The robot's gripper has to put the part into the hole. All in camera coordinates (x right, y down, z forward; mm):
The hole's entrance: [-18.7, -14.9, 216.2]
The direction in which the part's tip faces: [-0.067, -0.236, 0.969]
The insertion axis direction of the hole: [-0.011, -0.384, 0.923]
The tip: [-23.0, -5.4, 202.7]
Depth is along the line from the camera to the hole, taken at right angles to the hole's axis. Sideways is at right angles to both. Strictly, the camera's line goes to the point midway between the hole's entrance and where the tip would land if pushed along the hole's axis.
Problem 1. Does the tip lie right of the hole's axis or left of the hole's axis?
left

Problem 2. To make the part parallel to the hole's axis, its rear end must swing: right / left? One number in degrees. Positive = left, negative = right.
1

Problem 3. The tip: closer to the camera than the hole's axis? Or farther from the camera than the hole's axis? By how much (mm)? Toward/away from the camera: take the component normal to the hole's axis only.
farther, 5 mm

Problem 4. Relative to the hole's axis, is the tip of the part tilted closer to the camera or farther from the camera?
farther
